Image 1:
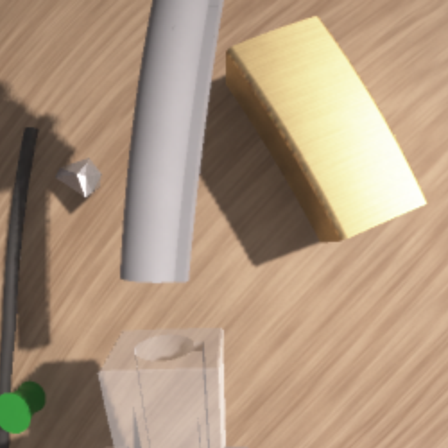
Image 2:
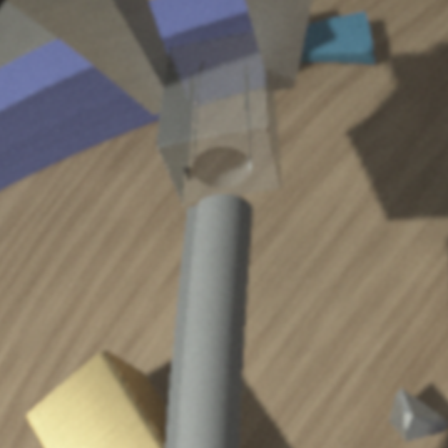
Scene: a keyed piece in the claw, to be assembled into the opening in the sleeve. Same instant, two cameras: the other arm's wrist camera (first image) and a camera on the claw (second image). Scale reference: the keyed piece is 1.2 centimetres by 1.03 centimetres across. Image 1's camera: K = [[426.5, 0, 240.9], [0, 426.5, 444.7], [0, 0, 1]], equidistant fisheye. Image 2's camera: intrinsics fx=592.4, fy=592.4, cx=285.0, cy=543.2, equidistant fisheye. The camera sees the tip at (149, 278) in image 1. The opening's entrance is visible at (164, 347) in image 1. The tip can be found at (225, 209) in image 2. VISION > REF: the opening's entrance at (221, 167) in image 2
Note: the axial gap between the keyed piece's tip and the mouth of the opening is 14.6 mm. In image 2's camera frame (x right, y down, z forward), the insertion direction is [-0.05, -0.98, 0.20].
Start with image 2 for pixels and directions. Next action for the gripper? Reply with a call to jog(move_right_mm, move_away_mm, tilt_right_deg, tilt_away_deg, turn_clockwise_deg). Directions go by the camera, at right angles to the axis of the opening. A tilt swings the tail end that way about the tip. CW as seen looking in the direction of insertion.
jog(-0.7, 2.2, 4, -11, -8)
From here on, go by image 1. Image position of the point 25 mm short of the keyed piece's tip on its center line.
(161, 139)
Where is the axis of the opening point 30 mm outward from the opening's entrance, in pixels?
(151, 191)
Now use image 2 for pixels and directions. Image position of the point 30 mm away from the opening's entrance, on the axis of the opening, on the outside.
(221, 279)
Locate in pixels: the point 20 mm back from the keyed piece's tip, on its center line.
(217, 303)
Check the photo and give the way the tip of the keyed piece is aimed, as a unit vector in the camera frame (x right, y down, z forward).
[0.04, -1.00, 0.02]
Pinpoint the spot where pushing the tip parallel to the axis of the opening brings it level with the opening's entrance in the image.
(225, 159)
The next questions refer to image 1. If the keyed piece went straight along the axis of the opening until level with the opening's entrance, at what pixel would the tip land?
(156, 351)
